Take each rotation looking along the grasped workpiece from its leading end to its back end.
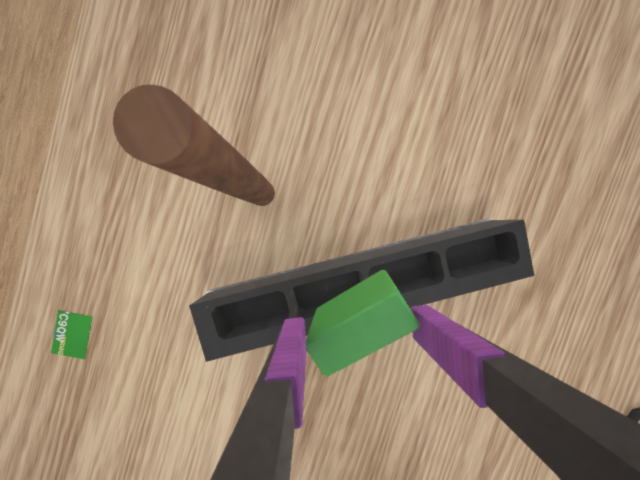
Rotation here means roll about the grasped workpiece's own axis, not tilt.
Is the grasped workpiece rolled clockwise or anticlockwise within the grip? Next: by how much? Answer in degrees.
clockwise, 28.4 degrees
